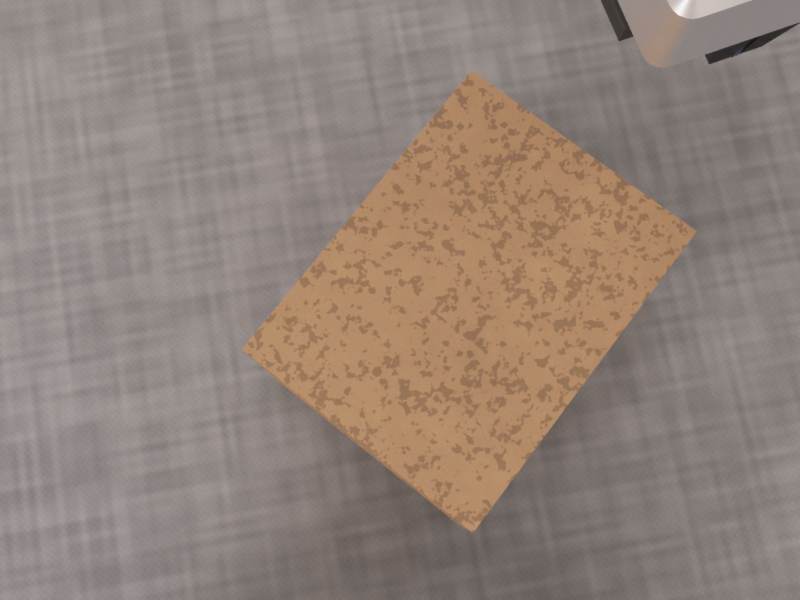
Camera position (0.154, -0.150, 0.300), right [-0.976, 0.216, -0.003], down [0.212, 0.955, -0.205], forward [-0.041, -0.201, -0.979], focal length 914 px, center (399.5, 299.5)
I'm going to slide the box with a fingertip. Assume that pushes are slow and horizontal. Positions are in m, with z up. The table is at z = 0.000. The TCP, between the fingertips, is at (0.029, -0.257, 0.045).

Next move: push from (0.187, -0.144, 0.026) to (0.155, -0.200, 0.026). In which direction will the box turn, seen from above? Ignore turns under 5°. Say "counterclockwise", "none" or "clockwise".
clockwise
